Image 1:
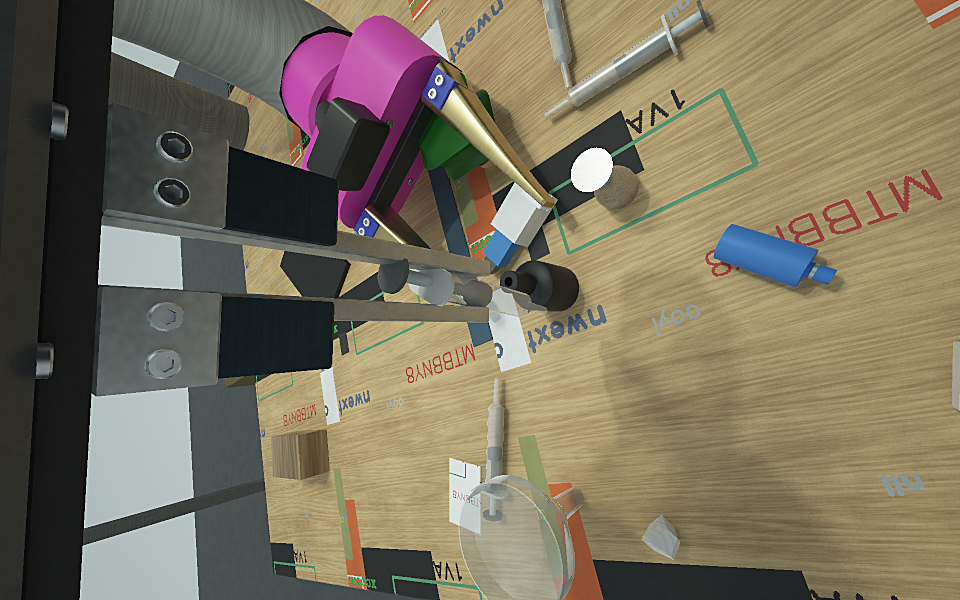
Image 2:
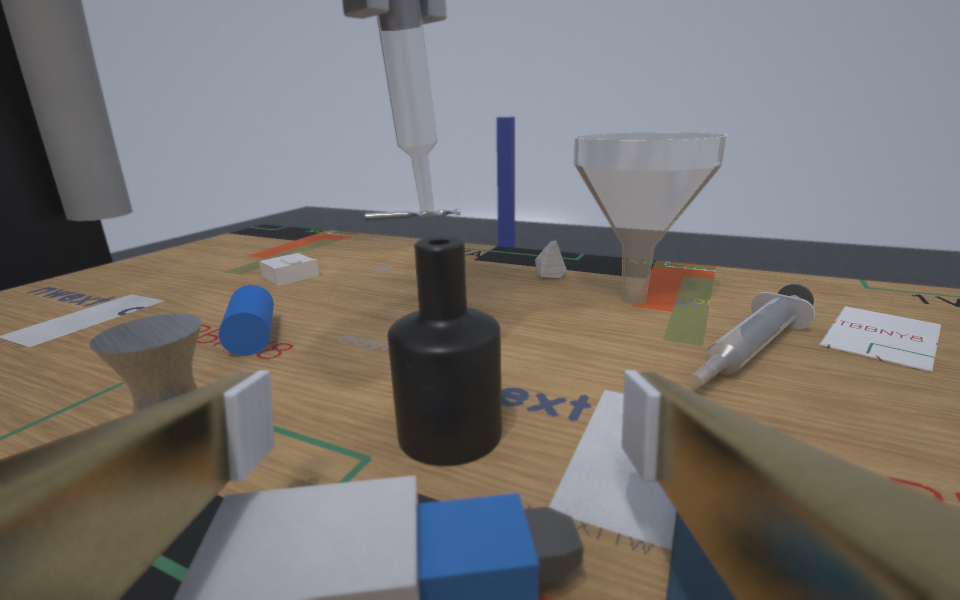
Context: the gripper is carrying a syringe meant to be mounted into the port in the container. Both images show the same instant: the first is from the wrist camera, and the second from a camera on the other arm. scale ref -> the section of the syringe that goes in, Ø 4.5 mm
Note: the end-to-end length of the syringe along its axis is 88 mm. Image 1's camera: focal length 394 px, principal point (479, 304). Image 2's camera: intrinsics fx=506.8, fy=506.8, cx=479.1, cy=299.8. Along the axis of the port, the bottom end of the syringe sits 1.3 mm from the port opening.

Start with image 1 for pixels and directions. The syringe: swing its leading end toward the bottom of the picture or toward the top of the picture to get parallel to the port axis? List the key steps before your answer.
Leading end at (543, 310)
50 mm back along its center line: (474, 293)
If it were straight, that would be at (473, 306)
The difference has a component of 13.6 px toward the top of the picture
At about 2.75 px/mm, that's 13.6 / 2.75 = 4.9 mm
Its tail end leans asin(4.9 / 50) = 6° that way, so its leading end points toward the bottom of the picture
=> Up
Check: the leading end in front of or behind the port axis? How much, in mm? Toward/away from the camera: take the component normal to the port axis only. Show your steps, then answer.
Image 1: leading end at (543, 310), port at (508, 281)
Image 2: leading end at (428, 215), port at (439, 242)
Let g be the gap along the axis, d the offset away from image 1's camera, and s the offset downward in image 1
s ≈ 12.0 mm
In image 1 it looks -18.1 mm out along the axis: 0.59 g + 0.81 d - 0.04 s = -18.1
In image 2 it looks 7.4 mm out along the axis: 0.97 g - 0.2 d + 0.13 s = 7.4
Solving: g = 1.3 mm, d = -22.7 mm
=> In front, 22.7 mm
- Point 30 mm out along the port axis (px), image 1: (468, 275)
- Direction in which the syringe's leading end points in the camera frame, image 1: [0.63, 0.14, 0.76]
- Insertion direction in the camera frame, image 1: [0.64, 0.04, 0.77]
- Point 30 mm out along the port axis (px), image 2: (431, 99)
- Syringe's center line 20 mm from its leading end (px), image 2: (417, 139)
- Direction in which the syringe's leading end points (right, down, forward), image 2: [0.10, 0.91, 0.41]
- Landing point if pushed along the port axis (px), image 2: (428, 220)
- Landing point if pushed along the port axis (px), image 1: (545, 310)
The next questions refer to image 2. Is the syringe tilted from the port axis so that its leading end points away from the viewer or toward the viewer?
Away
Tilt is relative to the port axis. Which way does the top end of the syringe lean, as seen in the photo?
Left
